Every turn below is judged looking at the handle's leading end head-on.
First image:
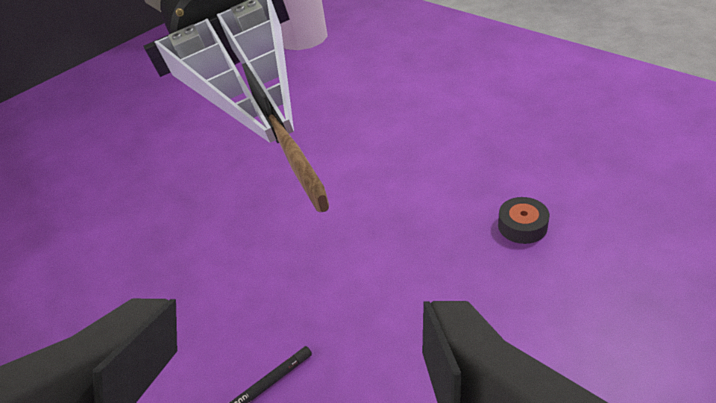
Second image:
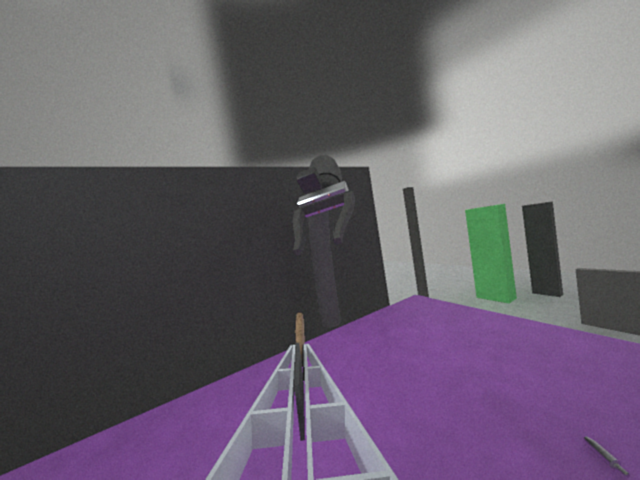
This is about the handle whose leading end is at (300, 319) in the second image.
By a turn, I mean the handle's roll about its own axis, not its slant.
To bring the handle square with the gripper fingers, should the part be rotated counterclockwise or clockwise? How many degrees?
counterclockwise, 4.4°

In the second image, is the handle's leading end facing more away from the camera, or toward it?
away

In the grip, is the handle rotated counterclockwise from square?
no
